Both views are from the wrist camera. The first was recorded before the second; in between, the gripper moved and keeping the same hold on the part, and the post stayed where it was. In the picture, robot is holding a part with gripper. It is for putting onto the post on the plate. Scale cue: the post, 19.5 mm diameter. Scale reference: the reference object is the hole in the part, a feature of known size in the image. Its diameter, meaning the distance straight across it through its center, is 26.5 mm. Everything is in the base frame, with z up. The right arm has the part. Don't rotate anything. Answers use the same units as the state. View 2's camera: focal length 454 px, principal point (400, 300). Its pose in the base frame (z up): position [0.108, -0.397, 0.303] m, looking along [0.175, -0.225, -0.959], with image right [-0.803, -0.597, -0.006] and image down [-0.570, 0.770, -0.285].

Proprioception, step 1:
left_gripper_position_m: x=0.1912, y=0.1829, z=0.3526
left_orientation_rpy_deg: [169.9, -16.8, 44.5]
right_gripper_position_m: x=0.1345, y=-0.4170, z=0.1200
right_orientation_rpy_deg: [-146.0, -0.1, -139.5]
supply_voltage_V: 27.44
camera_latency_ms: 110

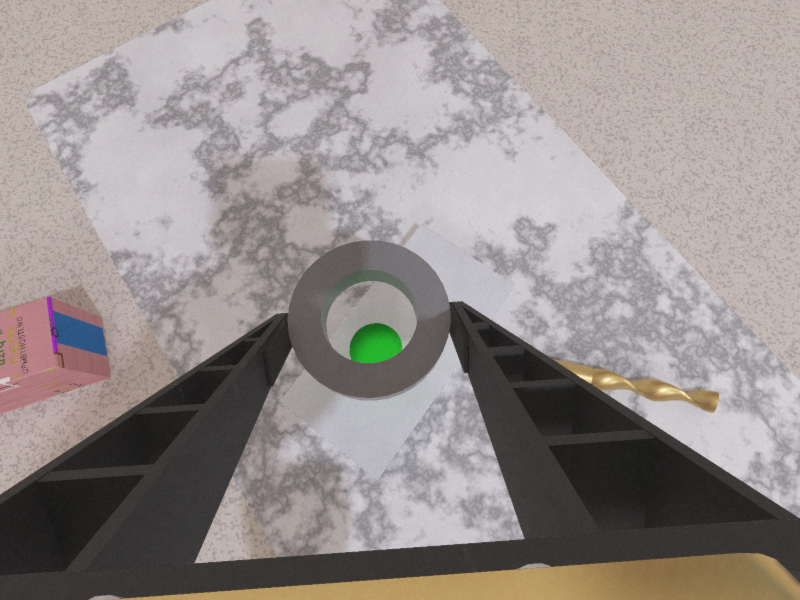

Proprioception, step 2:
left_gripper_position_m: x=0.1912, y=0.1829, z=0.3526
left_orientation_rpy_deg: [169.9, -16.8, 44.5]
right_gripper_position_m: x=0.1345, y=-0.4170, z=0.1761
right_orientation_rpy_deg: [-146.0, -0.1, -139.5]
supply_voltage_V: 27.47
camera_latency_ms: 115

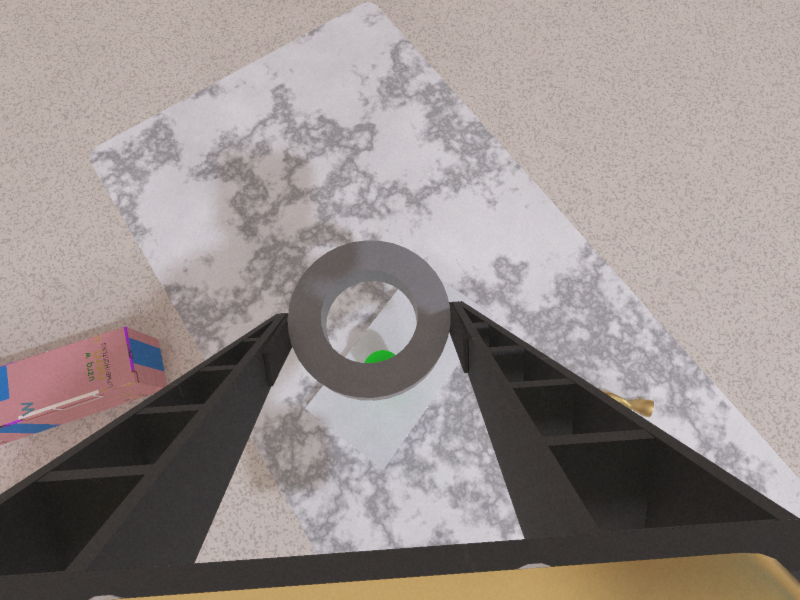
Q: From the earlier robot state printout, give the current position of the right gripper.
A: x=0.1345, y=-0.4170, z=0.1761
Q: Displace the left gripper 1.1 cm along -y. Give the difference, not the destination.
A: x=0.0000, y=-0.0110, z=0.0000
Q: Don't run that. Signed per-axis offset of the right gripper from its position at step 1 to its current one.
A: x=0.0000, y=0.0000, z=0.0561
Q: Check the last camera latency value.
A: 115 ms
